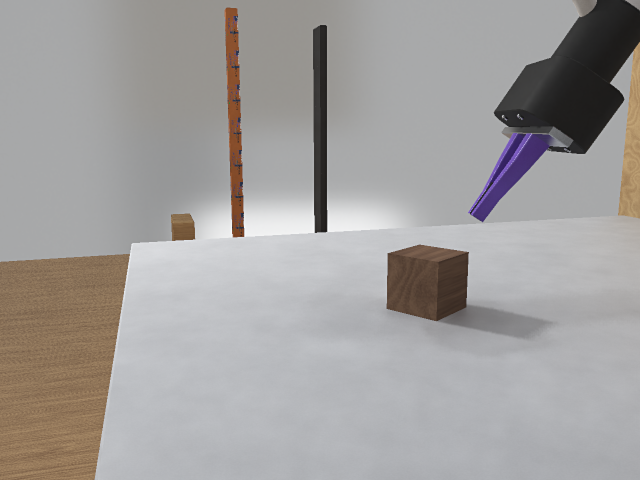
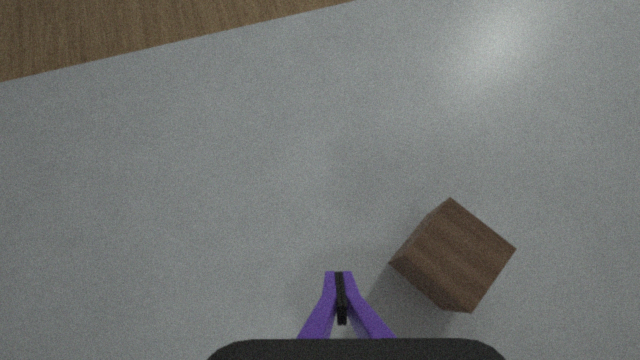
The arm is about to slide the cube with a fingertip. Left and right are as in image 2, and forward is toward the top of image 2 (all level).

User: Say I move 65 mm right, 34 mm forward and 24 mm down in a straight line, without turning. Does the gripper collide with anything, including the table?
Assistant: No
